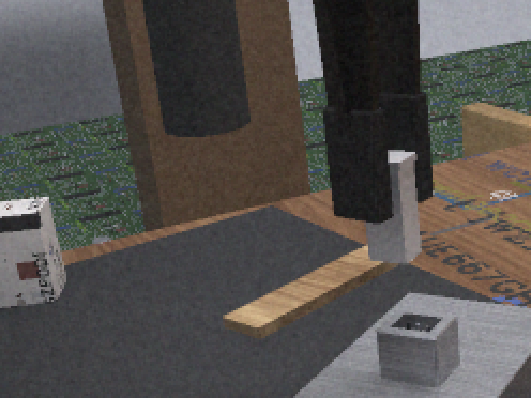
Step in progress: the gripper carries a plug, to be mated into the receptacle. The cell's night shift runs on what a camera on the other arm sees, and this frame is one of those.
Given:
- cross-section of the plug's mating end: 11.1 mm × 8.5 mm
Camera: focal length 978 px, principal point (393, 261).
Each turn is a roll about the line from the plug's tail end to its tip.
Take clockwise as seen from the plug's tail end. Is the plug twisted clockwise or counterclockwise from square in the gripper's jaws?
counterclockwise
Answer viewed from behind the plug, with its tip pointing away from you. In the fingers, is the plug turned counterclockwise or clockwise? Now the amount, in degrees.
9° counterclockwise
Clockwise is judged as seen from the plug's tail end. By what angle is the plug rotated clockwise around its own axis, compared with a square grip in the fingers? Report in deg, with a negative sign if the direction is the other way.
-9
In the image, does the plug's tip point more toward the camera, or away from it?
away
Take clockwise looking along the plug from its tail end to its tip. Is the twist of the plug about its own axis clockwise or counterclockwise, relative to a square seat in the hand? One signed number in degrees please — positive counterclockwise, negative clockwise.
9
